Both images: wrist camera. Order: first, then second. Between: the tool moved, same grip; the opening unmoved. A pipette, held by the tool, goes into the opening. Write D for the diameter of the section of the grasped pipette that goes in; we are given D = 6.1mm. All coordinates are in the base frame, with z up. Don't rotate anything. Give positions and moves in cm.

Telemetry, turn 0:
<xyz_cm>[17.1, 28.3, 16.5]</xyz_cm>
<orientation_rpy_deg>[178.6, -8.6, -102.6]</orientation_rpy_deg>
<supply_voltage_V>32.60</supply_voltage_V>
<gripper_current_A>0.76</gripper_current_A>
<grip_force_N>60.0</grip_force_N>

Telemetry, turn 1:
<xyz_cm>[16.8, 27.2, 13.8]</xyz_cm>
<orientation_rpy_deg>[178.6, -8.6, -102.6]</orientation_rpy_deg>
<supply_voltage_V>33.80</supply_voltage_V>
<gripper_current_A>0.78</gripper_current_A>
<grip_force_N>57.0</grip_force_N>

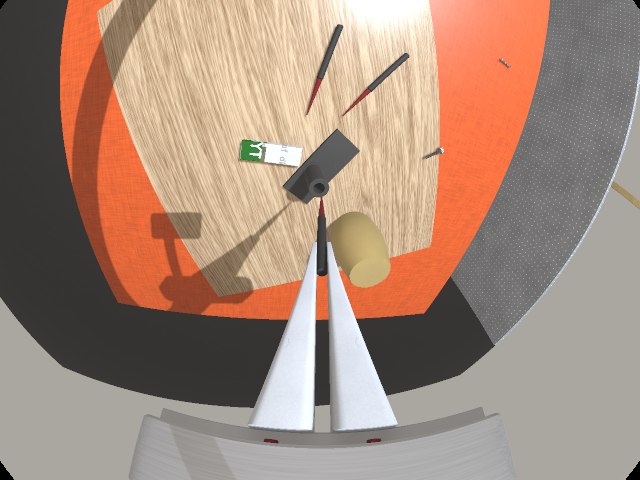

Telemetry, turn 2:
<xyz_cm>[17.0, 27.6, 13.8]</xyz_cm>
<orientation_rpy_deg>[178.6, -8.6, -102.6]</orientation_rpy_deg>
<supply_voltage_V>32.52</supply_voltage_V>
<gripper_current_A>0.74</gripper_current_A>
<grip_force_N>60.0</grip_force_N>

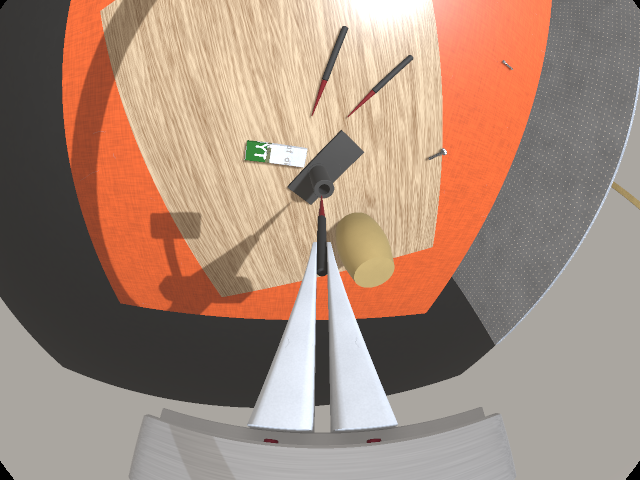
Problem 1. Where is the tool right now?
[17.0, 27.6, 13.8]
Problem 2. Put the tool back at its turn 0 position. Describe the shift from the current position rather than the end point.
[0.1, 0.7, 2.7]
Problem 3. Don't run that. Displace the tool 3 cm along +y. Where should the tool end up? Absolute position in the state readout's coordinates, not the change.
[17.0, 30.6, 13.8]
